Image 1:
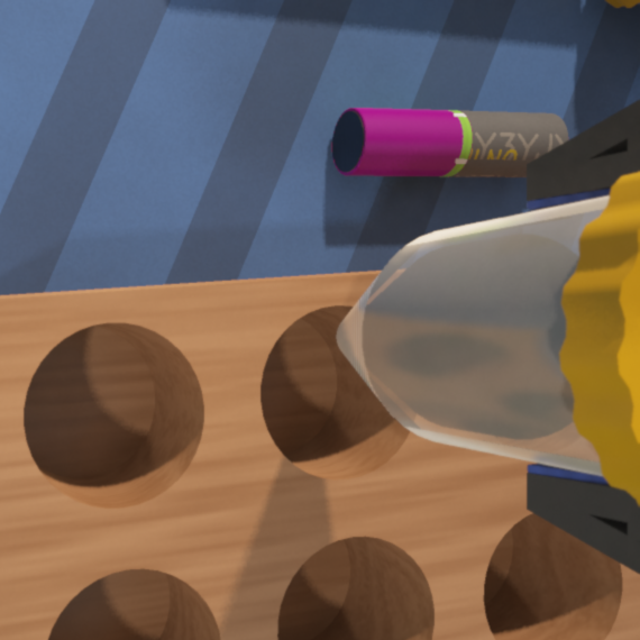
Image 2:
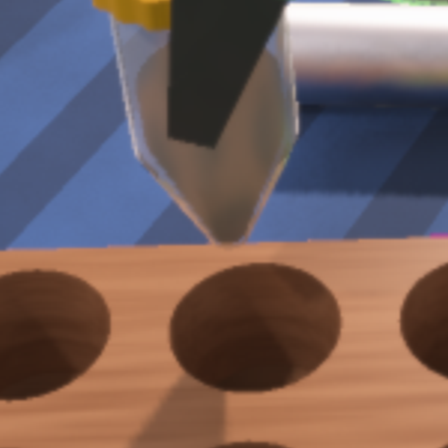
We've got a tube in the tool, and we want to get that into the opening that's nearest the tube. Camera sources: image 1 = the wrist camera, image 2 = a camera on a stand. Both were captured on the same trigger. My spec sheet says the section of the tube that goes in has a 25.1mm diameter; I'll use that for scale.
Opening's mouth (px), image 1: (341, 392)
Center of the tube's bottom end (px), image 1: (356, 336)
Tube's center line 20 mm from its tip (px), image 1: (445, 336)
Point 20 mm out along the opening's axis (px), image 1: (417, 402)
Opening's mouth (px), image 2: (255, 325)
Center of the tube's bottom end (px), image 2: (229, 234)
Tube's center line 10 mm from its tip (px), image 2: (223, 190)
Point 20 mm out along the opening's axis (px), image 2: (244, 239)
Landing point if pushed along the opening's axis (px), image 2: (236, 284)
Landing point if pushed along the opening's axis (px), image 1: (317, 336)
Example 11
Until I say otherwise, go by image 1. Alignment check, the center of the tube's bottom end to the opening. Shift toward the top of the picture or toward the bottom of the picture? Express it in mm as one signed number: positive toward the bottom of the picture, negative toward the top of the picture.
9
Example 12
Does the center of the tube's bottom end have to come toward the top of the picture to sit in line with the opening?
No
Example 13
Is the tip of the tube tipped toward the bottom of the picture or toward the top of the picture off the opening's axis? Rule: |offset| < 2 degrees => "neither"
neither
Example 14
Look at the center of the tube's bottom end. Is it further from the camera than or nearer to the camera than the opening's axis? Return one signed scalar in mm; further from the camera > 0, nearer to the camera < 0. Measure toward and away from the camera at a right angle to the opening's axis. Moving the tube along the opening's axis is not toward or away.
-5
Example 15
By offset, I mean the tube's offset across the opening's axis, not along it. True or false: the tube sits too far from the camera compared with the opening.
False
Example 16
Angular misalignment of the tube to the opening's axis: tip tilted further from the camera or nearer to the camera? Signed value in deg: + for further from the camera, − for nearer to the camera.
0
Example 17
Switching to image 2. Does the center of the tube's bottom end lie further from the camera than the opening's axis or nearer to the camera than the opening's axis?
Further
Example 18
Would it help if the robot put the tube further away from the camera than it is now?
No
